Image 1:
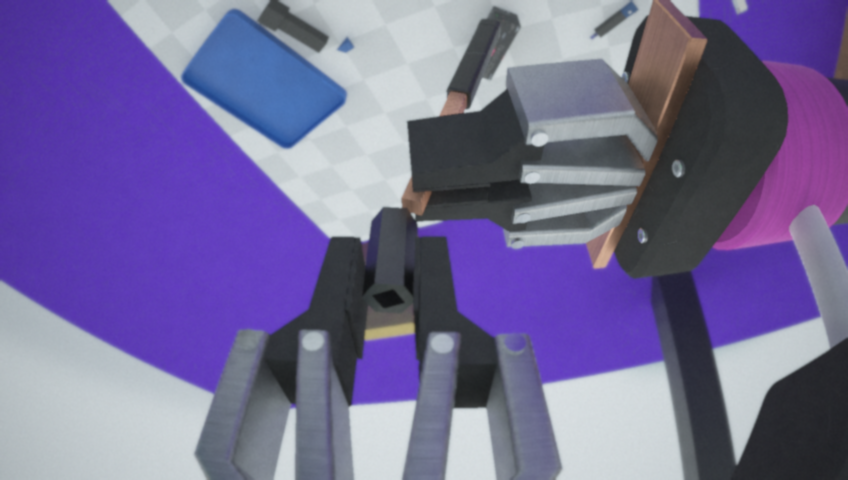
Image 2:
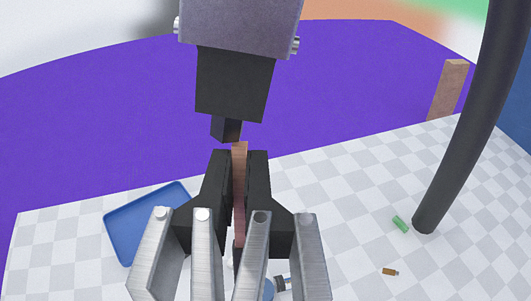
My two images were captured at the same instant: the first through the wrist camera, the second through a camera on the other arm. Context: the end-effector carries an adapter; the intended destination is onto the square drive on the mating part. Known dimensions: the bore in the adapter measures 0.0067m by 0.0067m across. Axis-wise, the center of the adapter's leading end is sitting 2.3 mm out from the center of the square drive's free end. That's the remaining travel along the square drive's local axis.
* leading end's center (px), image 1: (394, 221)
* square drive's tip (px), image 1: (411, 206)
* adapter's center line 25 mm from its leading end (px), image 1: (389, 285)
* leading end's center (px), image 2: (226, 133)
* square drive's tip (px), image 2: (239, 143)
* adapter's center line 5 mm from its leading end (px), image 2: (227, 124)
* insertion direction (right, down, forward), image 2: [-0.03, 0.93, 0.36]
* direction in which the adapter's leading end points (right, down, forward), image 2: [-0.19, 0.76, 0.62]
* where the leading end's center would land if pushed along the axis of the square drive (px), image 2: (226, 138)
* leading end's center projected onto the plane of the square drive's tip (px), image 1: (397, 215)
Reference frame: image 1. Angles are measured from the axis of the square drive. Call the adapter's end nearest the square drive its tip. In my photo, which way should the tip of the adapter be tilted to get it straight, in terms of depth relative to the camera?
Toward the camera
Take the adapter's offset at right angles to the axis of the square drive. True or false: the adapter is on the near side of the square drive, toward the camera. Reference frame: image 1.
False
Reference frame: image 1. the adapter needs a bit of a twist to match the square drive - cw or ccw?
cw
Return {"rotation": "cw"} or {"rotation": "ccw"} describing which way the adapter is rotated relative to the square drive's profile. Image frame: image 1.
{"rotation": "ccw"}
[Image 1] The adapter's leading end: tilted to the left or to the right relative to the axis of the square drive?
left
